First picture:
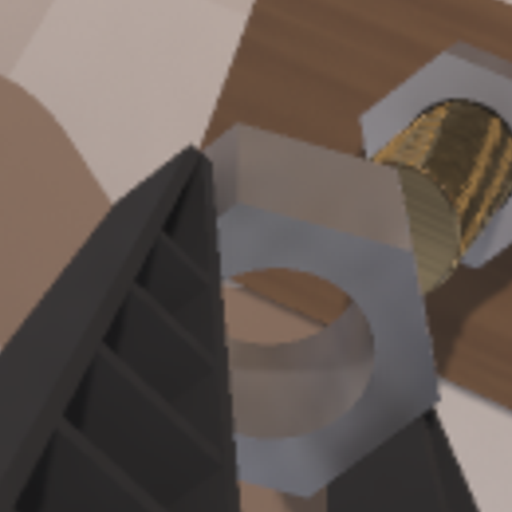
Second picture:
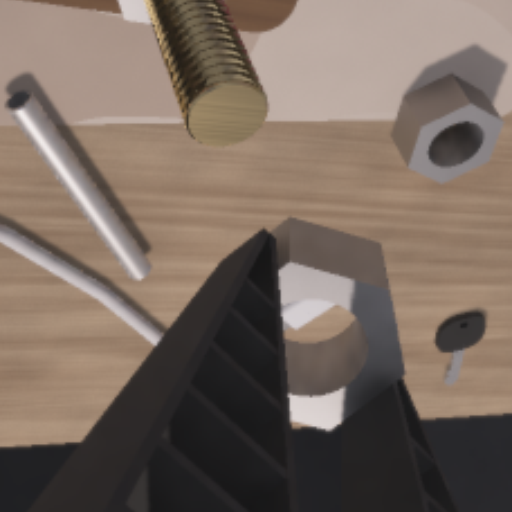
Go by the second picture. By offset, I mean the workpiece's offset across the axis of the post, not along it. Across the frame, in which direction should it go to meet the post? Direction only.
left

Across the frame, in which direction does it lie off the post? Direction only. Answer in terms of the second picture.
right

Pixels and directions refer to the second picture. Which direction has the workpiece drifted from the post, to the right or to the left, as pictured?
It has drifted to the right.

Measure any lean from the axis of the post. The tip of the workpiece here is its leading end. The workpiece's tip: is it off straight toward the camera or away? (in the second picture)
Away, by 23°.

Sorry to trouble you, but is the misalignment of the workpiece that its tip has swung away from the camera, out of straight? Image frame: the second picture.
Yes

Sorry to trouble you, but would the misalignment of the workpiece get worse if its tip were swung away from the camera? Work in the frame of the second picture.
Yes

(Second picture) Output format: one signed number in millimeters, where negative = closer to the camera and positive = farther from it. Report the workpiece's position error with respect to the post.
7.2

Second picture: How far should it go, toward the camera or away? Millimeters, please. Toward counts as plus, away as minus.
+7.2 mm

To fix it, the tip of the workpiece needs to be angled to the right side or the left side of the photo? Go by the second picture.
It needs to be angled to the left side.

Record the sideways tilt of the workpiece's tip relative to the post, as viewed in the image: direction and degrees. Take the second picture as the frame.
Right, 11°

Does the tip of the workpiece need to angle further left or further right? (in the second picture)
Further left
